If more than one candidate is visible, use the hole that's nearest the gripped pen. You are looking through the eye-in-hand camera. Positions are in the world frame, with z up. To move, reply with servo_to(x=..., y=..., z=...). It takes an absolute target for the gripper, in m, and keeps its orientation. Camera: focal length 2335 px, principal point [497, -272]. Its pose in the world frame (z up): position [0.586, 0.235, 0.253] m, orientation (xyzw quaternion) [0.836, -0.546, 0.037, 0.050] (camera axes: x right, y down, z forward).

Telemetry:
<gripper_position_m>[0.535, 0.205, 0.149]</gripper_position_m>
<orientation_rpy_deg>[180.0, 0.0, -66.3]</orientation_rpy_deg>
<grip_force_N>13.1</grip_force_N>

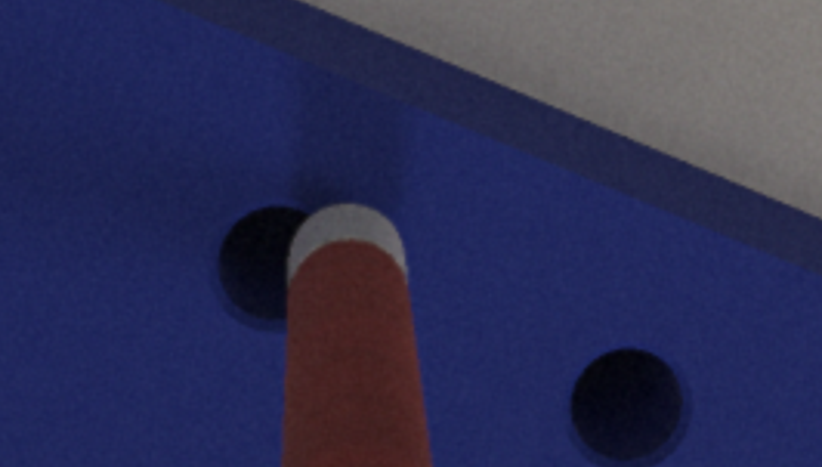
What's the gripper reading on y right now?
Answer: 0.205 m
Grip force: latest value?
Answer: 13.1 N
